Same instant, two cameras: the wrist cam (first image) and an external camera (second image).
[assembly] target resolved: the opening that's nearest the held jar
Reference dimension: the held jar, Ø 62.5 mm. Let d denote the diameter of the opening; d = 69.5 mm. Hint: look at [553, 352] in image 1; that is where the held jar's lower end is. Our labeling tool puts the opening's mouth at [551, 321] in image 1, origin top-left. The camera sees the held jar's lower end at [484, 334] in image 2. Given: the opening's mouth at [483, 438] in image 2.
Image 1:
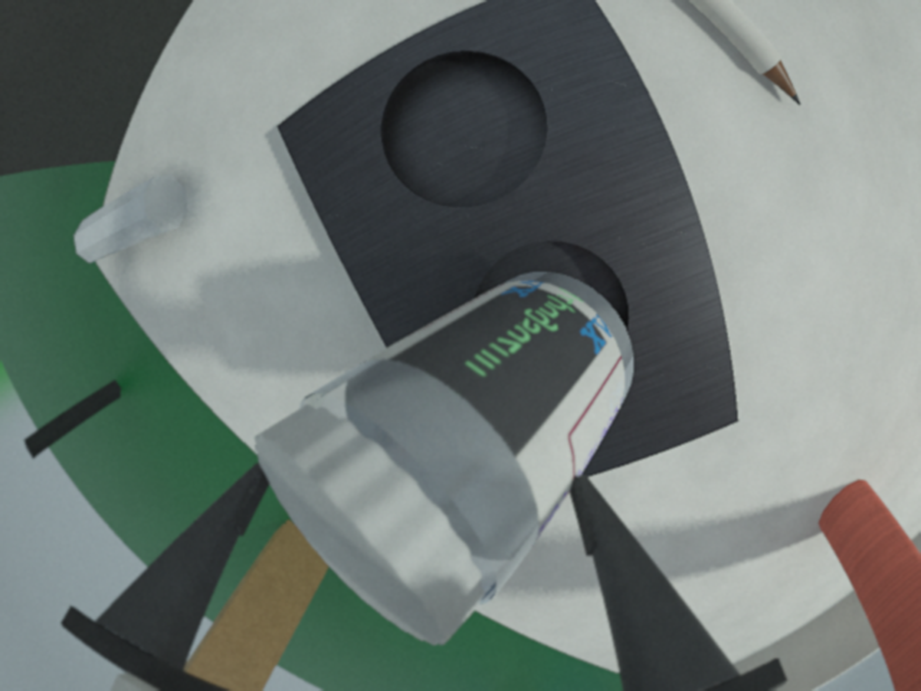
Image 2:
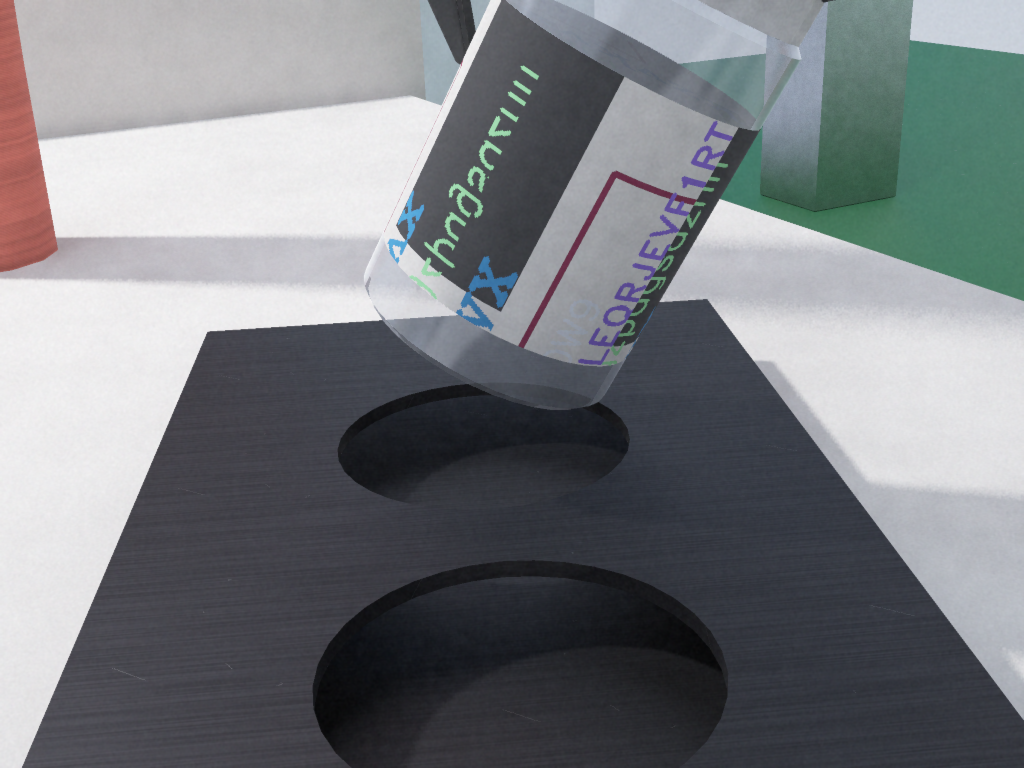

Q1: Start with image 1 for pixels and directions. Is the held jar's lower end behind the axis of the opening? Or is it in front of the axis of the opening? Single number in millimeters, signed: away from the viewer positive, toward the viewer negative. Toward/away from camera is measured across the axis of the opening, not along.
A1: 4
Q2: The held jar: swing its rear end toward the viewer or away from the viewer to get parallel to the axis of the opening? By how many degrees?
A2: 1 degree toward
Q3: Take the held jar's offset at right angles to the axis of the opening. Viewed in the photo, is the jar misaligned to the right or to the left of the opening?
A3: Left
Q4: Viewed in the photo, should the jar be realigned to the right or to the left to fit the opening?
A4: Right
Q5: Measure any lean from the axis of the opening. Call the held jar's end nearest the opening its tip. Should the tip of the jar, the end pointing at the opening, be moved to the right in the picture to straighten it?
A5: No
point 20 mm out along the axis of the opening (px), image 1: [553, 337]
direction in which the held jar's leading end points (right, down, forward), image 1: [0.61, -0.41, 0.68]
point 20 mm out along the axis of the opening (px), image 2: [479, 361]
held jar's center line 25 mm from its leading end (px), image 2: [532, 243]
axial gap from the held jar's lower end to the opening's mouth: 25 mm
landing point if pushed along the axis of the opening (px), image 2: [489, 432]
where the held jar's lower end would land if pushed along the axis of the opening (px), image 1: [550, 329]
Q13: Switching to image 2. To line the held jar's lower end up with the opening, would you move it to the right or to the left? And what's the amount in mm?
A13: 1 mm left
